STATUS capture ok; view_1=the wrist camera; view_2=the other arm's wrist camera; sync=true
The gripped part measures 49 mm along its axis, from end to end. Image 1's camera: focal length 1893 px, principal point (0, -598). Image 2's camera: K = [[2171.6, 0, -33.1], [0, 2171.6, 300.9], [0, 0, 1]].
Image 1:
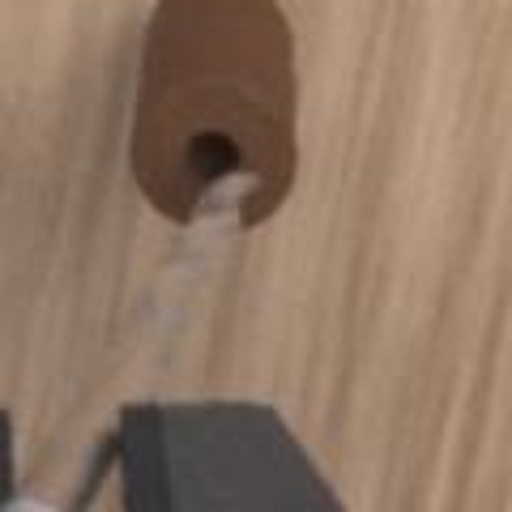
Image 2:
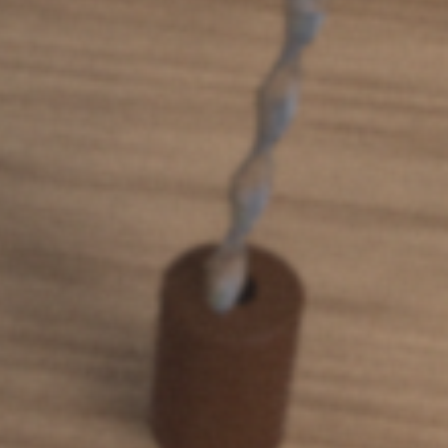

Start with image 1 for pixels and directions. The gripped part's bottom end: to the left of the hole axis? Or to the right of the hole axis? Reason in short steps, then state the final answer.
Leading end at (237, 183), hole at (212, 158)
Gap along the axis ≈ 0.4 mm
Pushed straight in, it lands at (237, 181)
Its miss has a component of 26.2 px to the right
Scale that way ≈ 14.63 px/mm
Offset = 26.2 / 14.63 = 1.8 mm
=> right
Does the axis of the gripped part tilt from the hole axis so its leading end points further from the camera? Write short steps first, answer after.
Leading end at (237, 183)
30 mm back along its center line: (131, 366)
If it were straight, that would be at (228, 481)
The difference has a component of 91.5 px nearer to the camera
At about 17.25 px/mm, that's 91.5 / 17.25 = 5.3 mm
Its back end leans asin(5.3 / 30) = 10° that way, so its leading end points further from the camera
=> yes
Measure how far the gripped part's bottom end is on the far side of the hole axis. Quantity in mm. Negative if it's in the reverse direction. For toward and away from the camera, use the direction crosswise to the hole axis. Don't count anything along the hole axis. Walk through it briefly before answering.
Image 1: leading end at (237, 183), hole at (212, 158)
Image 2: leading end at (215, 300), hole at (232, 288)
Let g be the gap along the axis, d the offset away from image 1's camera, and s the offset to the right in image 1
s ≈ 1.8 mm
In image 1 it looks 1.5 mm out along the axis: 0.48 g + 0.88 d - 0.01 s = 1.5
In image 2 it looks -1.1 mm out along the axis: 0.7 g - 0.1 d - 0.71 s = -1.1
Solving: g = 0.5 mm, d = 1.5 mm
=> 1.5
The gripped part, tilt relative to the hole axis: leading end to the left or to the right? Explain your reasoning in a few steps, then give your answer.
Leading end at (237, 183)
30 mm back along its center line: (131, 366)
If it were straight, that would be at (228, 481)
The difference has a component of 102.6 px to the left
At about 18.85 px/mm, that's 102.6 / 18.85 = 5.4 mm
Its back end leans asin(5.4 / 30) = 10° that way, so its leading end points to the right
=> right
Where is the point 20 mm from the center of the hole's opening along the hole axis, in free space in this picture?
(202, 333)
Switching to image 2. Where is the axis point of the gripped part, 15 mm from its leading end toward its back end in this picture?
(264, 142)
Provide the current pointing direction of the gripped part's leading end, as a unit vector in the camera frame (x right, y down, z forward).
[-0.18, 0.80, 0.58]
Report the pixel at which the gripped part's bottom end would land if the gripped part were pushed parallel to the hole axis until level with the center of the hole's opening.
(215, 303)
